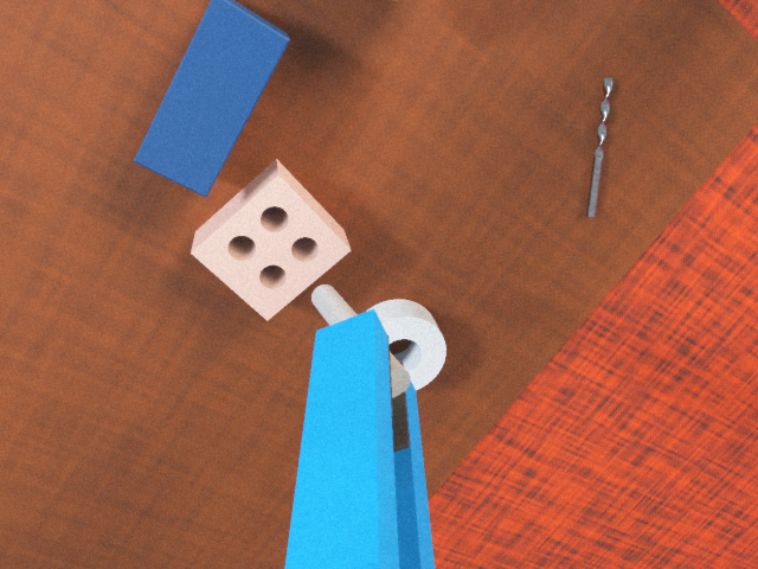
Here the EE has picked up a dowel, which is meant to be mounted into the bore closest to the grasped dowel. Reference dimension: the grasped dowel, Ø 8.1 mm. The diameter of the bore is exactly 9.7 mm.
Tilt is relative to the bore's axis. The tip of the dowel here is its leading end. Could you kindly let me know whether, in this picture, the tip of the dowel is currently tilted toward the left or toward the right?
The tip is tilted toward the left.
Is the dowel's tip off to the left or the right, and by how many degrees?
The left, 13°
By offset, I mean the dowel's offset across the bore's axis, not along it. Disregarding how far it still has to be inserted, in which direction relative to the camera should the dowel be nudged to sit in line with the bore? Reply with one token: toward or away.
toward
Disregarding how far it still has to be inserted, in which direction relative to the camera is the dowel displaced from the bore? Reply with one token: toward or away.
away
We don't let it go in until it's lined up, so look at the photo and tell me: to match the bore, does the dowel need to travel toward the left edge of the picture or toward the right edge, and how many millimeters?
Toward the left edge, 3.0 mm
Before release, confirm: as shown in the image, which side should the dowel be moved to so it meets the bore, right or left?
Left
